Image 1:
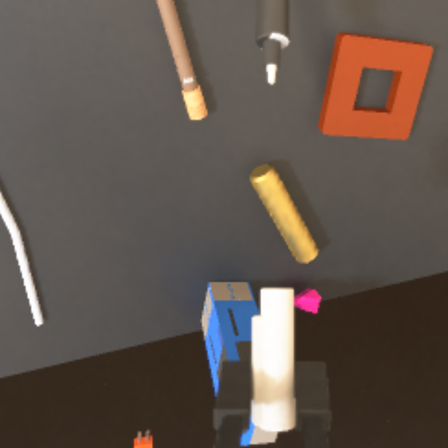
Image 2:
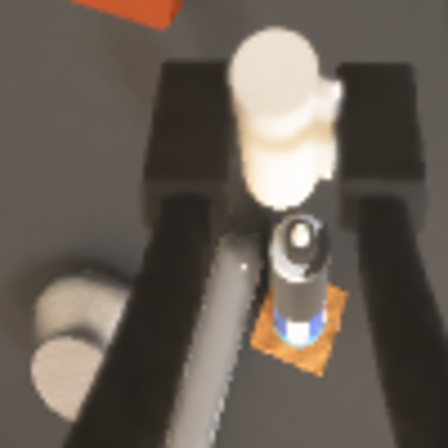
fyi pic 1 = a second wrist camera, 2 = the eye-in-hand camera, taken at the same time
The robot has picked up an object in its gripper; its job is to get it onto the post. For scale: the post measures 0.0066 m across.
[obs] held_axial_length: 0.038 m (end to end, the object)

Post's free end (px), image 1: (271, 82)
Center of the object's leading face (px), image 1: (277, 288)
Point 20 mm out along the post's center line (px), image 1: (270, 137)
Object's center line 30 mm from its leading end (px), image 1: (277, 395)
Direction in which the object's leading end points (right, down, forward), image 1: [0.00, -0.97, 0.22]
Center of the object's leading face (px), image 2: (281, 169)
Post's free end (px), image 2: (300, 229)
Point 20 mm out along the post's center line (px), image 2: (301, 202)
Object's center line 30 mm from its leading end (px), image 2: (276, 96)
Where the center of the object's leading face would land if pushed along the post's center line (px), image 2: (284, 271)
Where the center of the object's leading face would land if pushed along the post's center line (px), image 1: (279, 74)
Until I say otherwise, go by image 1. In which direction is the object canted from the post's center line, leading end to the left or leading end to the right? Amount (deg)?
Left, 1°
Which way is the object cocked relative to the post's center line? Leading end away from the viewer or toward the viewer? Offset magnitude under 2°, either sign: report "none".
none
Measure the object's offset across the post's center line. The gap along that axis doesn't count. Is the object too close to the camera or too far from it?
Too close
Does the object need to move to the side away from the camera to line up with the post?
Yes
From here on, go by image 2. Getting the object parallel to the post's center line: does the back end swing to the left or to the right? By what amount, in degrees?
Right, 1°
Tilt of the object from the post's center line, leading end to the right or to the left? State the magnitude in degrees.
Right, 1°
